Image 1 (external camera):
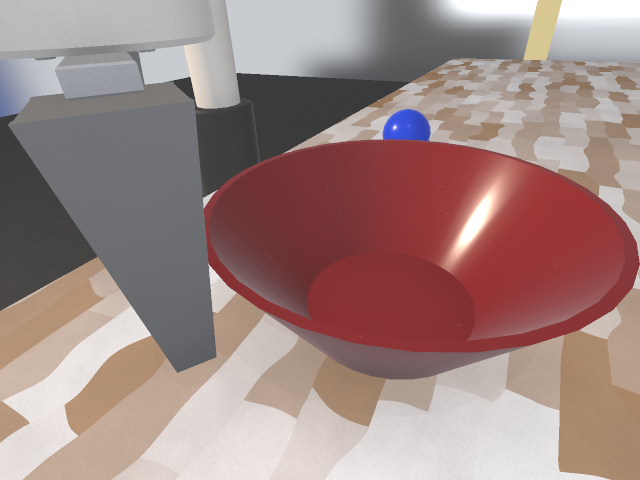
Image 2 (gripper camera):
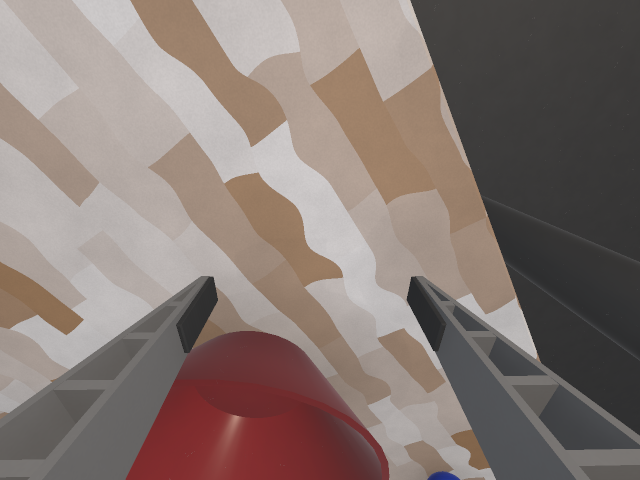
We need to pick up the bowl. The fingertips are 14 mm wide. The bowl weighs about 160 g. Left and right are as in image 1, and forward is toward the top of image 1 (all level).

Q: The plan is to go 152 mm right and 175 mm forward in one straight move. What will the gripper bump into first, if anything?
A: The bowl
